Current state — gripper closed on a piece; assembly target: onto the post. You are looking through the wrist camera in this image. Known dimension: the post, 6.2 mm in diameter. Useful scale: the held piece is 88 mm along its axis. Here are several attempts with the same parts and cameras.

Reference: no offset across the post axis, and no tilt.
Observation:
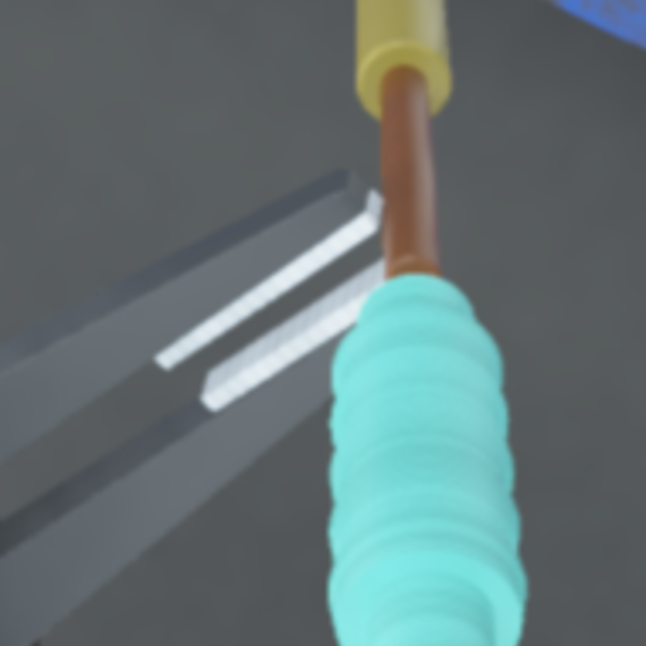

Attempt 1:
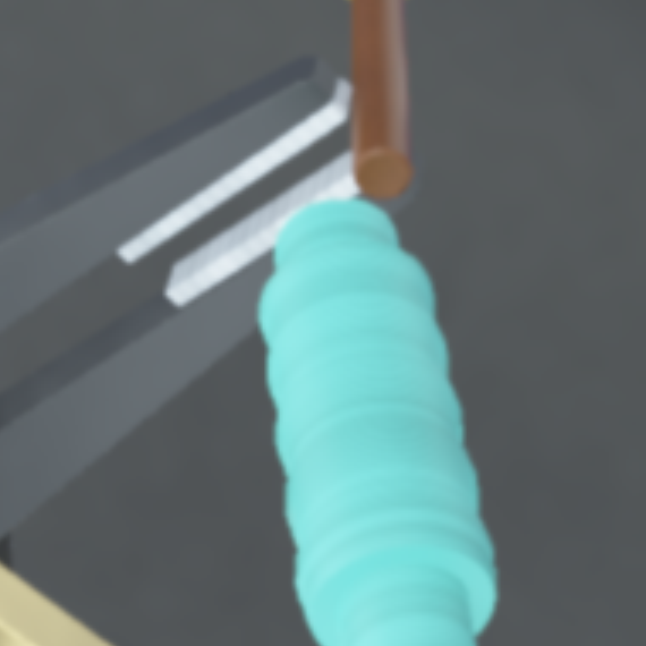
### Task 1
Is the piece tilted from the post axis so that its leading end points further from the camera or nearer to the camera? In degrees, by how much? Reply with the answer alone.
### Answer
Nearer, 6°

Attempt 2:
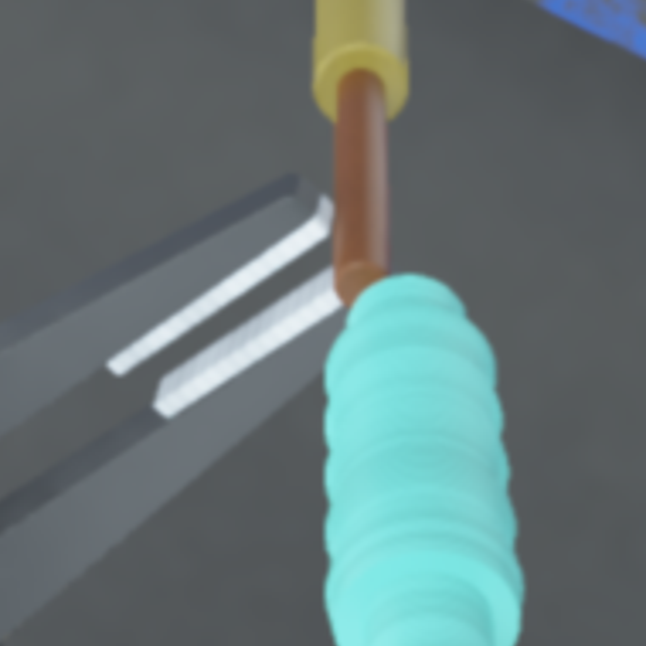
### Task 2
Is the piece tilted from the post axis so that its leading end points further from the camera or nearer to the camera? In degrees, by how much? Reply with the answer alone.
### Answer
0°

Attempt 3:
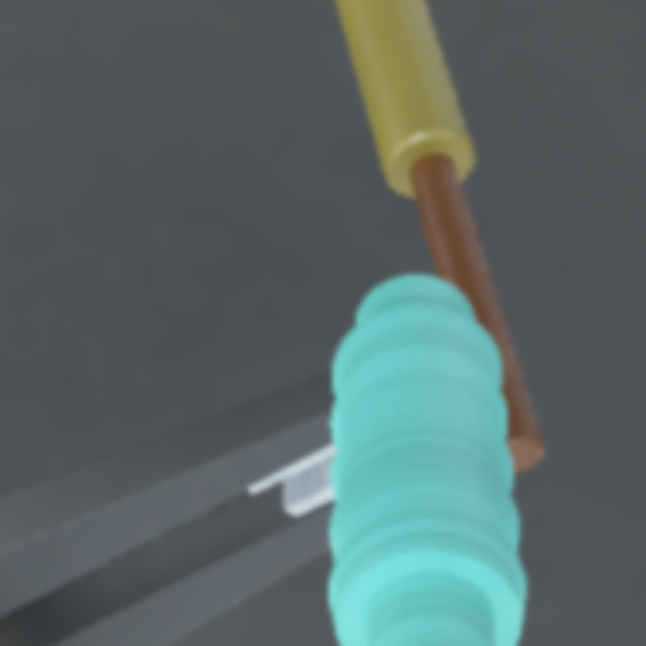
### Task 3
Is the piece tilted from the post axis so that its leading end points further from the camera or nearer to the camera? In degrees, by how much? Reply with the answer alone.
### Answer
Further, 19°

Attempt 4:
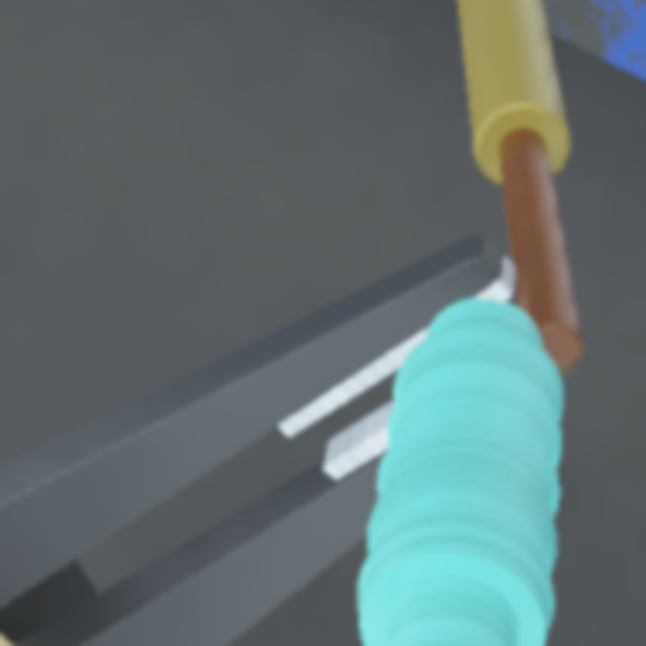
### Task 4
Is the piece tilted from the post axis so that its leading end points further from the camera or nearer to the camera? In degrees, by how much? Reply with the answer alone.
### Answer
Further, 2°

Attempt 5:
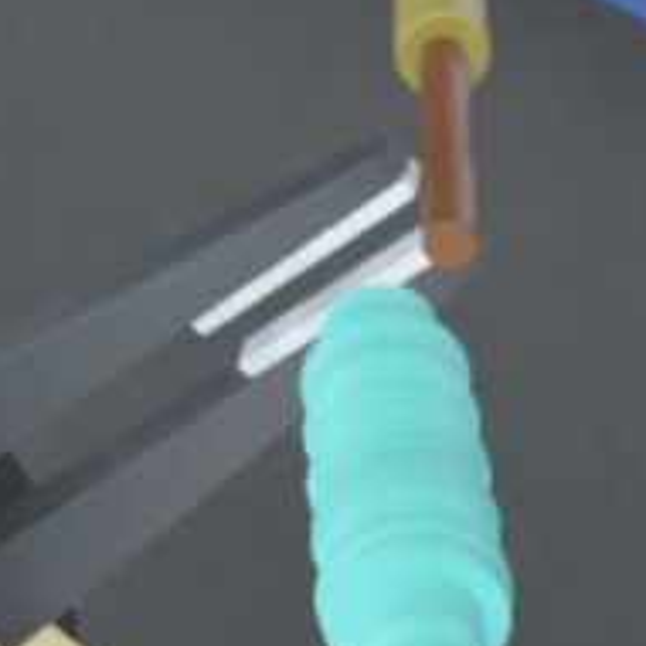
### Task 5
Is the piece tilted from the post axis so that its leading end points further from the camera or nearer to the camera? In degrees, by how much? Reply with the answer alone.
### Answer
Further, 1°

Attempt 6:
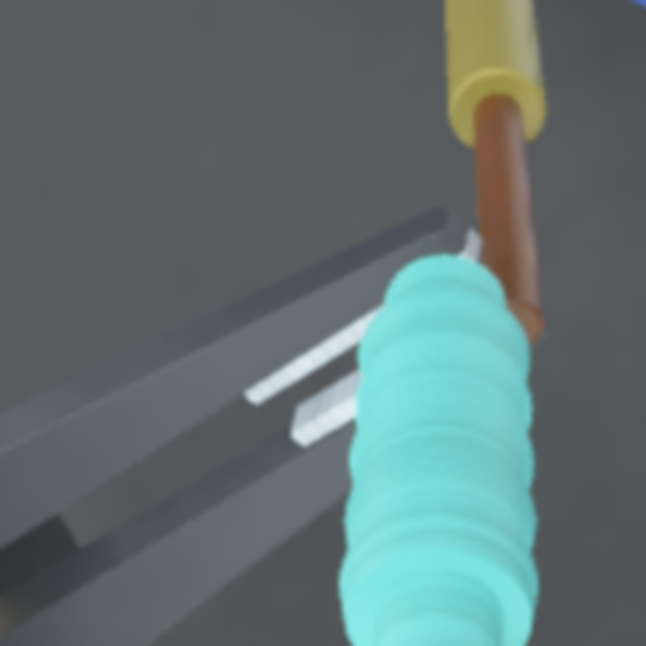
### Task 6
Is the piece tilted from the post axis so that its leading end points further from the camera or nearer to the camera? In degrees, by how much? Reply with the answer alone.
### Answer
Nearer, 1°
